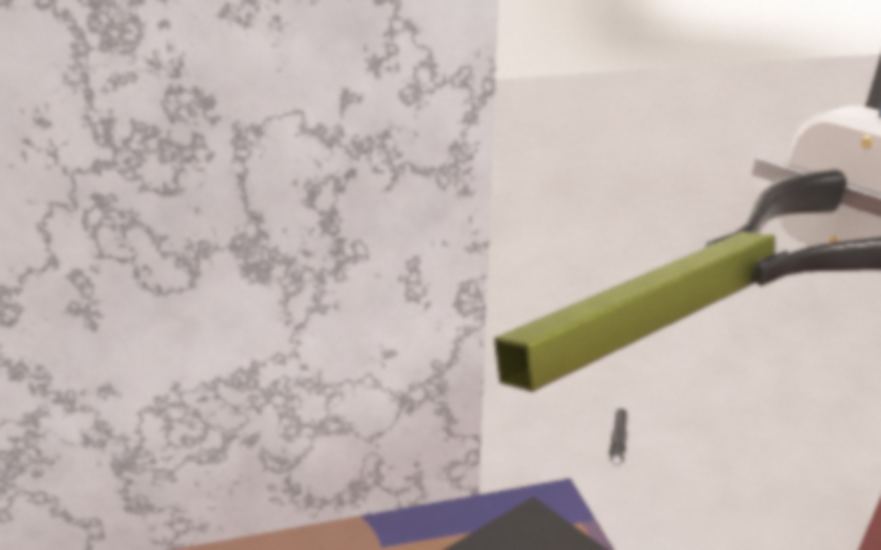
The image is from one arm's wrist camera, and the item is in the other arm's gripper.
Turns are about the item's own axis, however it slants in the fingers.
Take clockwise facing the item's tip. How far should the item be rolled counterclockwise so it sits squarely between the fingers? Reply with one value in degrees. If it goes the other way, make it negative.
-15.2
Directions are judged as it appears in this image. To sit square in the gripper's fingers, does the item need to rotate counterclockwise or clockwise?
clockwise
